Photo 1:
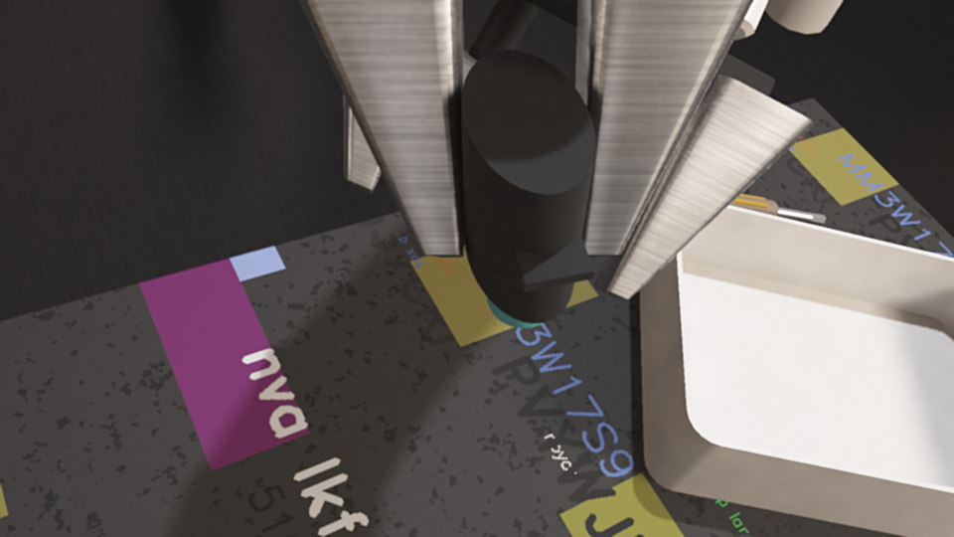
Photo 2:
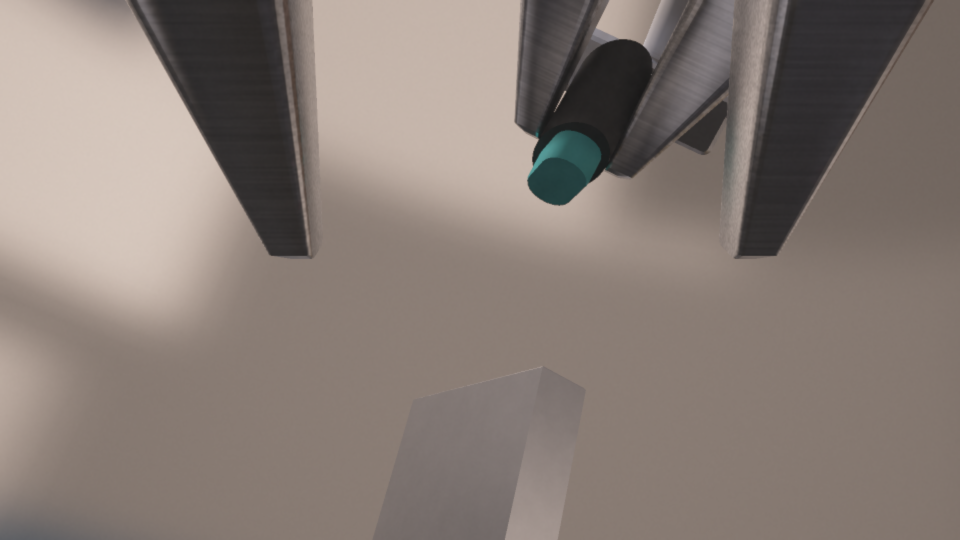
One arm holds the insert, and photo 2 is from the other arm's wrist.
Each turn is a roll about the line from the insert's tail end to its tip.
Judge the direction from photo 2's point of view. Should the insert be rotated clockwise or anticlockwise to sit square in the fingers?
Anticlockwise
